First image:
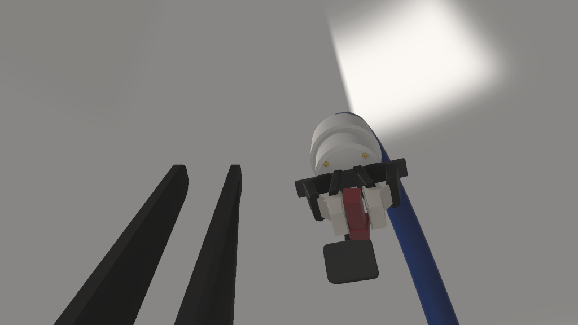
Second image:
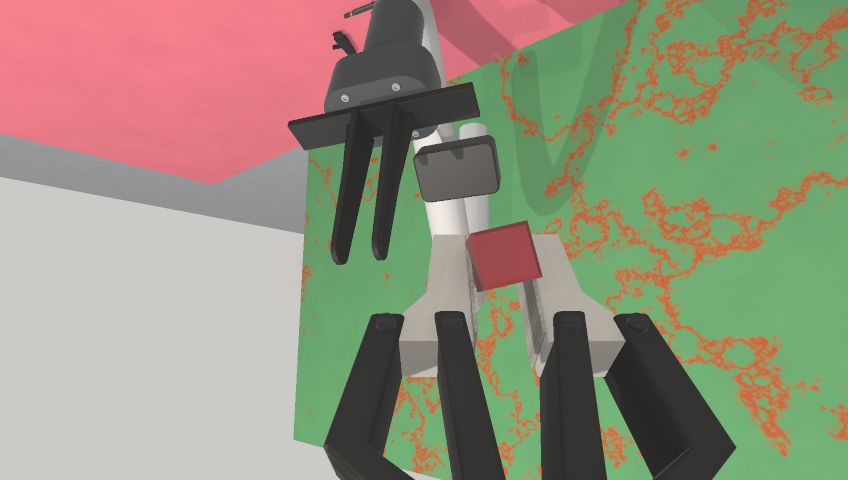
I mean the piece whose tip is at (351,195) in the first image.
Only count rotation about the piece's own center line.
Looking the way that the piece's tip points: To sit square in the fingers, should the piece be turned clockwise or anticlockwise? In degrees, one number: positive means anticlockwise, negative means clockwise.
-13
